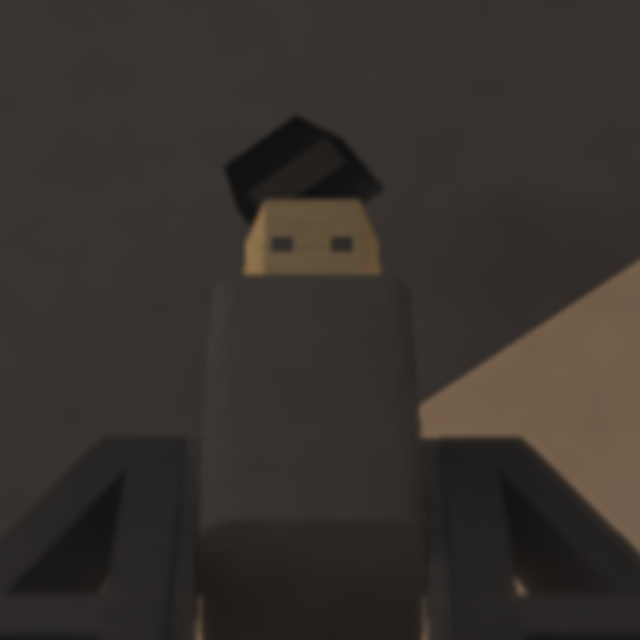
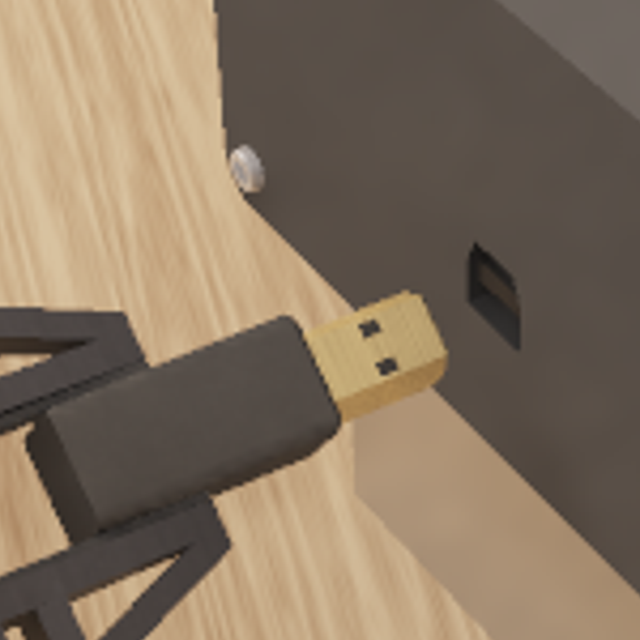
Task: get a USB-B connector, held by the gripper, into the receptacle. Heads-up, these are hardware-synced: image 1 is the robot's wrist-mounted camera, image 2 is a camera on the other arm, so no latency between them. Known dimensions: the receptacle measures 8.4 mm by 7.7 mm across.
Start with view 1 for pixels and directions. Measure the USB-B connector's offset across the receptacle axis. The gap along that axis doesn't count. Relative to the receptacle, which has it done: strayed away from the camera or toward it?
away

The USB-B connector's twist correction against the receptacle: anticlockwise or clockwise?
The twist correction is anticlockwise.

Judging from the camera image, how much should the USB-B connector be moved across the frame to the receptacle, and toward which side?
0.8 mm toward the left

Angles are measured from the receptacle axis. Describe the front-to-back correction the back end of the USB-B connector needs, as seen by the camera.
Leaning toward the camera

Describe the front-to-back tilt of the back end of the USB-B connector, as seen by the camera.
Leaning away from the camera
